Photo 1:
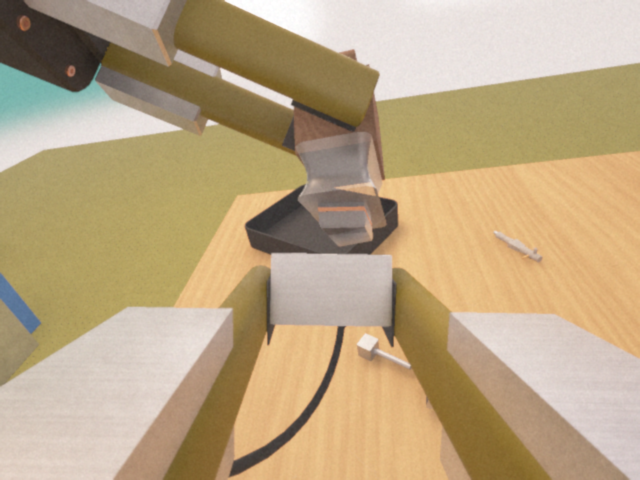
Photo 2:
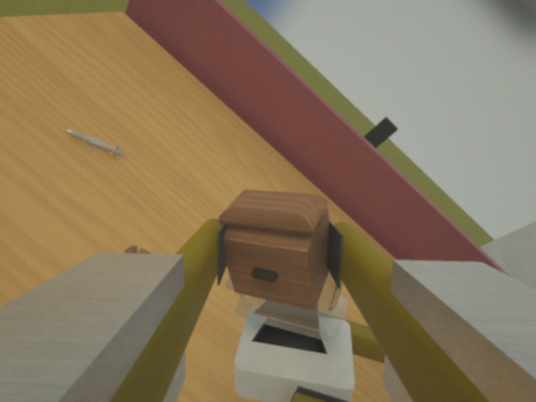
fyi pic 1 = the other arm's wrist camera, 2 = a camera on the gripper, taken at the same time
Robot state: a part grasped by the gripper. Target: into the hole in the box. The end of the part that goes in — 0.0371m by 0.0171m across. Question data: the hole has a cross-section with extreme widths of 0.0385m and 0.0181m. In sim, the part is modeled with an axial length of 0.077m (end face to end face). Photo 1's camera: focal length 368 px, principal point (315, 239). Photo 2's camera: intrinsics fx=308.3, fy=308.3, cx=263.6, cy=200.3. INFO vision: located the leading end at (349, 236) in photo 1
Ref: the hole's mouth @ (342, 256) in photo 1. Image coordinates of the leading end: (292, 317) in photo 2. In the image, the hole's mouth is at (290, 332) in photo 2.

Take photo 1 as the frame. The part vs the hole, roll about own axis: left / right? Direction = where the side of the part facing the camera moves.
left
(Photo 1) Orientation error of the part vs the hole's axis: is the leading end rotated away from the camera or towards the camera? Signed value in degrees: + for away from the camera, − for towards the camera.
-10
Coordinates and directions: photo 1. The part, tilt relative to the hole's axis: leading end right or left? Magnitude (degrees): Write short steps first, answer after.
Leading end at (349, 236)
50 mm back along its center line: (341, 130)
If it were straight, that would be at (350, 121)
The difference has a component of 9.1 px left
At about 2.26 px/mm, that's 9.1 / 2.26 = 4.0 mm
Its tail end leans asin(4.0 / 50) = 5° that way, so its leading end points right
Answer: 5° right
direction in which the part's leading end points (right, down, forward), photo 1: [0.05, 0.97, -0.24]
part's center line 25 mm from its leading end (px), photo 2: (286, 285)
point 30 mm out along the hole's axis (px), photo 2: (294, 292)
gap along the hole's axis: 8.4 mm
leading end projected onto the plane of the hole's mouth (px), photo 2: (291, 328)
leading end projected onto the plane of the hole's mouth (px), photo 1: (349, 256)
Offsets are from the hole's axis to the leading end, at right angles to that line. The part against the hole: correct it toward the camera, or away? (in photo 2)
toward the camera
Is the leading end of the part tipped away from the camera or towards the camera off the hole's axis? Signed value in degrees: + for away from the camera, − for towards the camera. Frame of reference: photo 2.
+4
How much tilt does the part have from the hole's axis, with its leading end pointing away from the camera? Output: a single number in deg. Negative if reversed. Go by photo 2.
+4
